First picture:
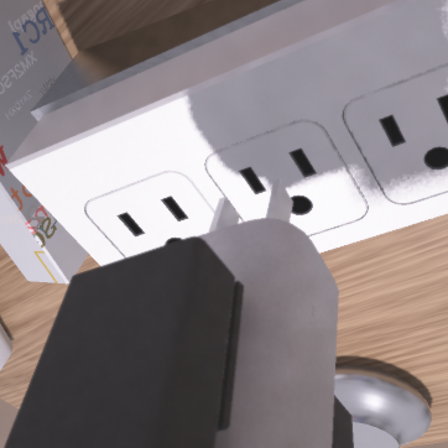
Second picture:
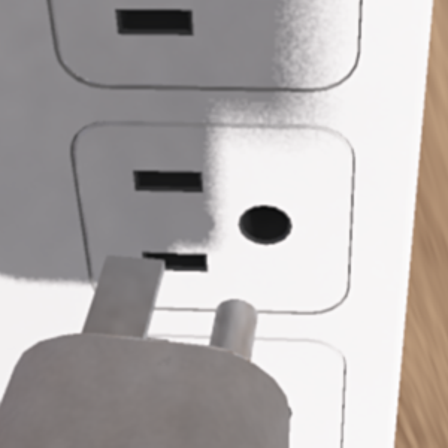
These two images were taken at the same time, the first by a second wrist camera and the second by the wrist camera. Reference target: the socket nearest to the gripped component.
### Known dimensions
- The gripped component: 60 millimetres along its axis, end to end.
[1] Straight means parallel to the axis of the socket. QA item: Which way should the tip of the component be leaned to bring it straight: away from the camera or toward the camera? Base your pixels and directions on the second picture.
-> The tip should be leaned 2° away from the camera.
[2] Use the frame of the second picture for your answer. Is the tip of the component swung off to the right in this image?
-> Yes.
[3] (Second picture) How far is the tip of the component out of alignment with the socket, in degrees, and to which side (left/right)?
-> 4 degrees, right
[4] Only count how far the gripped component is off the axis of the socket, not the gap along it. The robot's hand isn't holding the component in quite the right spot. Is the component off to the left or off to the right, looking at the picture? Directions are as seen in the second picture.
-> It's off to the left.
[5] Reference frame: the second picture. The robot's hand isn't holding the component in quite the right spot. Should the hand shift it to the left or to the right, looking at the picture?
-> It should shift it to the right.
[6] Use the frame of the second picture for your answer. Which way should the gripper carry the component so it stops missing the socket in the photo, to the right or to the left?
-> It should carry it to the right.
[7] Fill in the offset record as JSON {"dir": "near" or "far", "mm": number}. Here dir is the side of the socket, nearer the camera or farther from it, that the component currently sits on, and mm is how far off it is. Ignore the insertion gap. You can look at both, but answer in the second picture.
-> {"dir": "far", "mm": 3.2}
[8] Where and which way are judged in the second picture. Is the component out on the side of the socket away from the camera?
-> Yes
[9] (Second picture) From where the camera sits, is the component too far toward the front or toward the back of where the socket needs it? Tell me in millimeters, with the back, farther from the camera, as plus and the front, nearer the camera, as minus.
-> +3.2 mm
